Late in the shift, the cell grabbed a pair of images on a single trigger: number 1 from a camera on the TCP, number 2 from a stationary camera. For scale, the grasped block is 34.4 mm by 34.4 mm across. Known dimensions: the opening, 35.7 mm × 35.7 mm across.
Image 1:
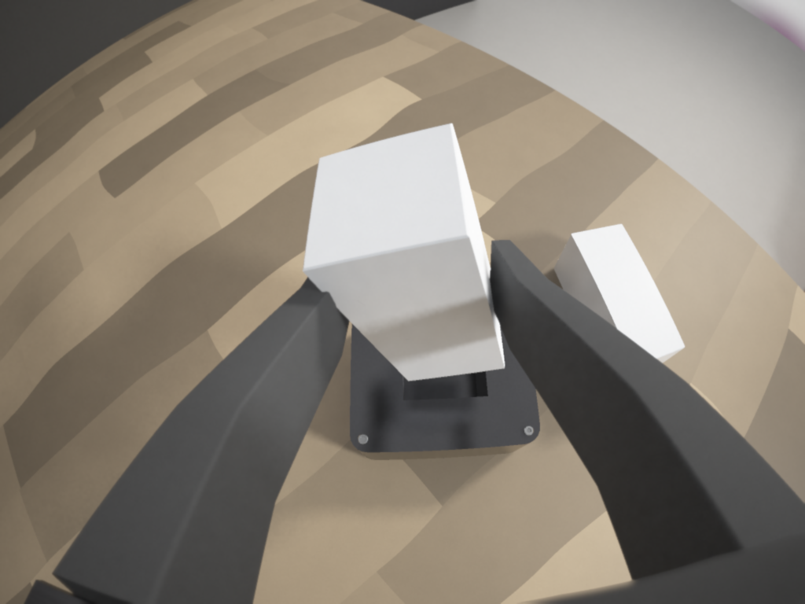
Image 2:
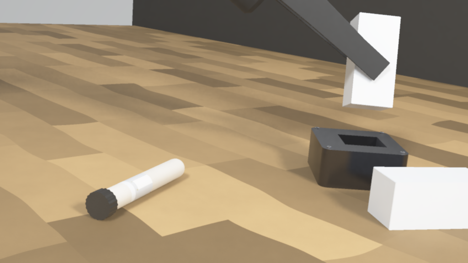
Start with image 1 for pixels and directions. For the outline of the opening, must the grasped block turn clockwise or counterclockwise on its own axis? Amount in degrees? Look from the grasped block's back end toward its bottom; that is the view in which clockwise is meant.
0°
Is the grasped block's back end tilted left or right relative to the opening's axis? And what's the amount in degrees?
16° left
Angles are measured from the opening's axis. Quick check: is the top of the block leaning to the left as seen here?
Yes.
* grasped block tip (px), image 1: x=452, y=330
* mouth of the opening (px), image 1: x=443, y=358
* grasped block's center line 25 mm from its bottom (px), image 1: x=437, y=299
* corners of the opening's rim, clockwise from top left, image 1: x=401, y=322, x=480, y=319, x=488, y=396, x=403, y=400
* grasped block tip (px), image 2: x=366, y=107
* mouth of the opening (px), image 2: x=361, y=140
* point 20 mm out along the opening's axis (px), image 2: x=364, y=118
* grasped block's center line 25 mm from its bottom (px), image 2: x=369, y=78
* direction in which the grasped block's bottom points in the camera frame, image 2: [-0.10, 0.99, -0.04]
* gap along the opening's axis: 30 mm
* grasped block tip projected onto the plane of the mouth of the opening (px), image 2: x=362, y=141
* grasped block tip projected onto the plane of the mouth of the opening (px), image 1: x=446, y=358
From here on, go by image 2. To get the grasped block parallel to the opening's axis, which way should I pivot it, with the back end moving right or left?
right
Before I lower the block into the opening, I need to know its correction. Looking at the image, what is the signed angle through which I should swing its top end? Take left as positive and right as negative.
-2°
